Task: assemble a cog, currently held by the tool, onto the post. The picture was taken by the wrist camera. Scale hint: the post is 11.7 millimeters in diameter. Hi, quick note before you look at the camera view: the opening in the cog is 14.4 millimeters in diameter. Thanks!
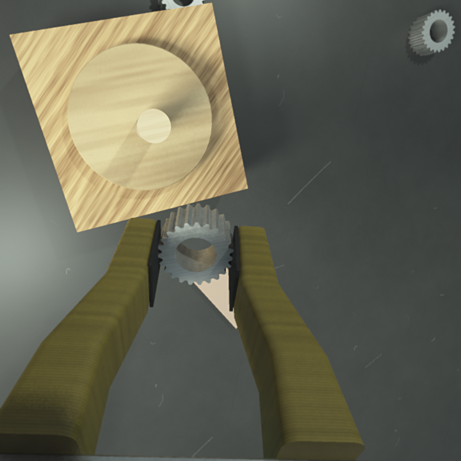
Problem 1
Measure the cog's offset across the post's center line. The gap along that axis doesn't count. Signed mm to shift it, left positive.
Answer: 13.7 mm

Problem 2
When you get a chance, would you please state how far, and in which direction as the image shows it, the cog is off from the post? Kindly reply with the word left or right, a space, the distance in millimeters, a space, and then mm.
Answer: right 13.7 mm

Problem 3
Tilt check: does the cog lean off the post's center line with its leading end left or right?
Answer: right

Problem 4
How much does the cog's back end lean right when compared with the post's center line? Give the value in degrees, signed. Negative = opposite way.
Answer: -12

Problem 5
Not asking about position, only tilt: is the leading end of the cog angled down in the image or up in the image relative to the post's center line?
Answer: up

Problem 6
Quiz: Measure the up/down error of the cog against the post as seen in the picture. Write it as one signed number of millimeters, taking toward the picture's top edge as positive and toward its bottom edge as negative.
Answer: -39.3 mm

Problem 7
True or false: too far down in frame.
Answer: True
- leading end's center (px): (197,234)
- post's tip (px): (154,126)
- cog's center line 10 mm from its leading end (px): (196,249)
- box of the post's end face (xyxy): [137, 108, 170, 143]
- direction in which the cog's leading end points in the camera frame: [-0.04, -0.52, 0.86]
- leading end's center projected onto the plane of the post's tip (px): (195,231)
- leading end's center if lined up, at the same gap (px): (155,126)
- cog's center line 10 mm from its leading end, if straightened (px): (202,241)
